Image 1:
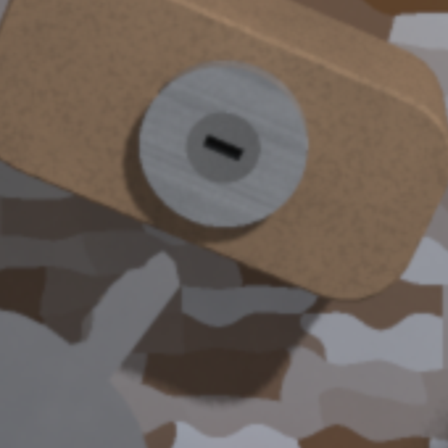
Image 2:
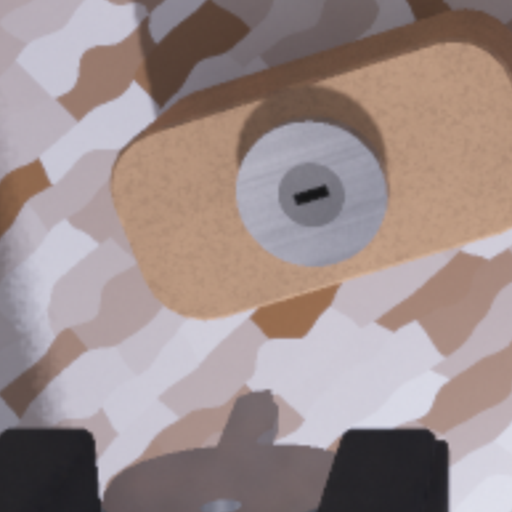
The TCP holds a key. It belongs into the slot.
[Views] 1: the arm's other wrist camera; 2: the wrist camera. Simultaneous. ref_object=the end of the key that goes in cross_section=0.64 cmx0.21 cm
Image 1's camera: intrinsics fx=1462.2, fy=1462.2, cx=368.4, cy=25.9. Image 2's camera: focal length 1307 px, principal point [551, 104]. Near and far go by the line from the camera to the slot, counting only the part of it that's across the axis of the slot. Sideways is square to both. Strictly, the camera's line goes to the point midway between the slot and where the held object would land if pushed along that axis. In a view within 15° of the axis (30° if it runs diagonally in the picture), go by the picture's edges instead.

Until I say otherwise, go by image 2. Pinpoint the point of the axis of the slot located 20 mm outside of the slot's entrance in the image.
[290, 230]

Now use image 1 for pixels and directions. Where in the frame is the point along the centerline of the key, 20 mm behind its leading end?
[97, 342]

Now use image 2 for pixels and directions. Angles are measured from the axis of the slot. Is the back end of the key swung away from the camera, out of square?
No

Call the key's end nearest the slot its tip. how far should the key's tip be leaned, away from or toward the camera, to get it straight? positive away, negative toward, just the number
-13°

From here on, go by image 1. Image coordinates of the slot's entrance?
[223, 147]

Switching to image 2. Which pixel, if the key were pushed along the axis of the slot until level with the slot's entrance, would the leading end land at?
[344, 228]

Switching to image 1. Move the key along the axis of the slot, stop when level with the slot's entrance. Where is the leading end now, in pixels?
[221, 97]

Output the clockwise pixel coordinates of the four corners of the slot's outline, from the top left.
[207, 134], [244, 149], [238, 161], [202, 146]

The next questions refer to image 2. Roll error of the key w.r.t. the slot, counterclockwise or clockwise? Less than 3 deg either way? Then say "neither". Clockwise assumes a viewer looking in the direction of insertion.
Clockwise

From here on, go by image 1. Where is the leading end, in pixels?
[163, 261]

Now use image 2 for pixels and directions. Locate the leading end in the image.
[264, 397]

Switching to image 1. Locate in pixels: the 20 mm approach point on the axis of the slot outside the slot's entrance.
[210, 188]

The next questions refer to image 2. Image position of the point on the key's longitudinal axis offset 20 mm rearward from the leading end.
[248, 443]

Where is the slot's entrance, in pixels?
[311, 195]

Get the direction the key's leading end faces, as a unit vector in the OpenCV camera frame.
[-0.12, -0.05, 0.99]

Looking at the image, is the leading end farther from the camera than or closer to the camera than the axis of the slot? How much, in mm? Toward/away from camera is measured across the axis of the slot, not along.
3 mm farther

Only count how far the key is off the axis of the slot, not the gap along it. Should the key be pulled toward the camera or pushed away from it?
pulled
